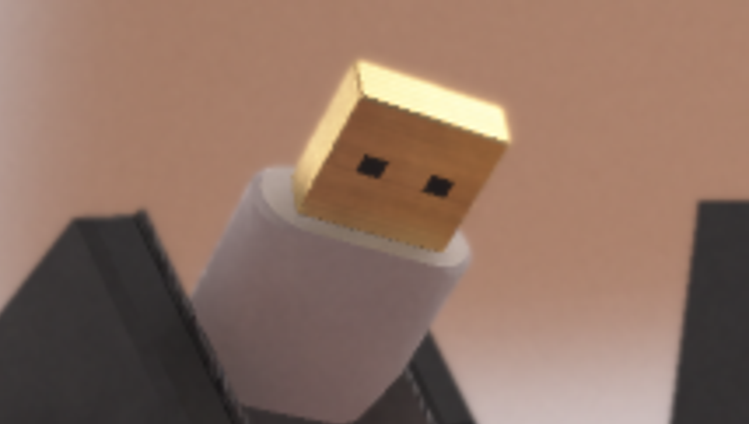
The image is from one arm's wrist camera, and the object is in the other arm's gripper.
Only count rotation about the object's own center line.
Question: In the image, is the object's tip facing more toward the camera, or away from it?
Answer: Toward
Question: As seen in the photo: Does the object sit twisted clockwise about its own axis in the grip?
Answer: Yes
